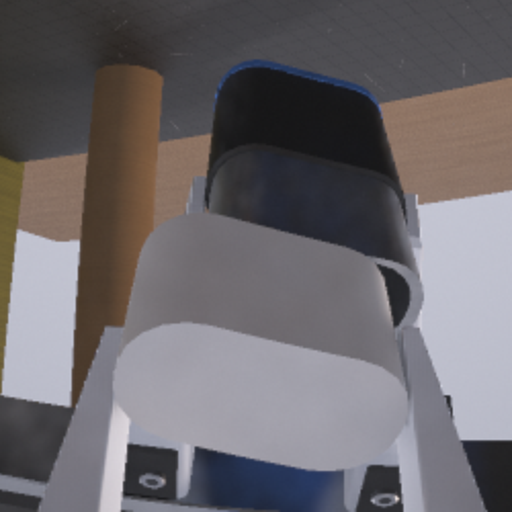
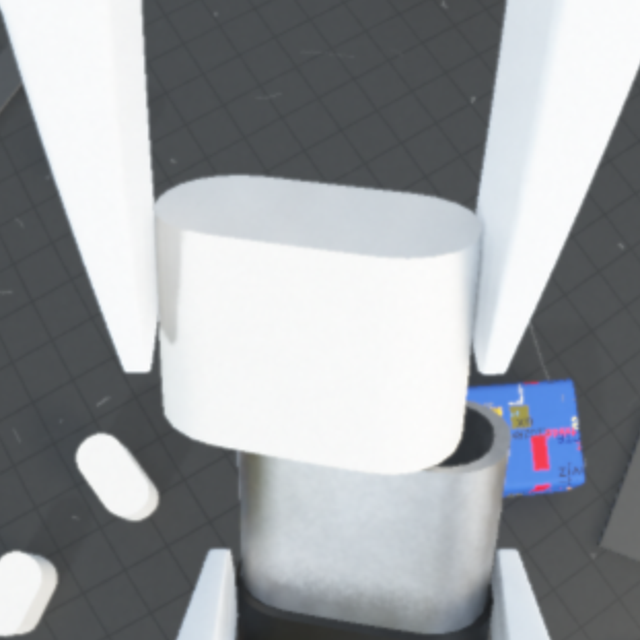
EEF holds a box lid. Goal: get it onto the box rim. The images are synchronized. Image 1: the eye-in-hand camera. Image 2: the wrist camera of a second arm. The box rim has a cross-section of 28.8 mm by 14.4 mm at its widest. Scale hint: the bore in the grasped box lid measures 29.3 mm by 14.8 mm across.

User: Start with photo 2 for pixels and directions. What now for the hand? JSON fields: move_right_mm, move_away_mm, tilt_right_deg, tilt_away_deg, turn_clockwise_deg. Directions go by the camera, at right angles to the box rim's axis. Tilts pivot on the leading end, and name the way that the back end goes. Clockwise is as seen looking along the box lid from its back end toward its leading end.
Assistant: {"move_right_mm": 6.6, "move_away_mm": -0.9, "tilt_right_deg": 0, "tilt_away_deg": 0, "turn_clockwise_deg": -1}
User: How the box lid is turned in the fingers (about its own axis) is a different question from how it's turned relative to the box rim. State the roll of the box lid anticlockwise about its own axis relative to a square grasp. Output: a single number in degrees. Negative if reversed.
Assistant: -17
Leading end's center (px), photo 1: [262, 284]
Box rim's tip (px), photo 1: [313, 292]
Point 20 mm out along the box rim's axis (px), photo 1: [321, 394]
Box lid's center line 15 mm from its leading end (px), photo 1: [262, 358]
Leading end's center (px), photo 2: [311, 415]
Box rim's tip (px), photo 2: [373, 423]
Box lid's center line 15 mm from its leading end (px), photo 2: [313, 287]
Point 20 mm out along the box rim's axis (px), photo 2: [383, 248]
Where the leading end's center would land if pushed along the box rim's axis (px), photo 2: [311, 416]
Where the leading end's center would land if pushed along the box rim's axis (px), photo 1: [262, 284]
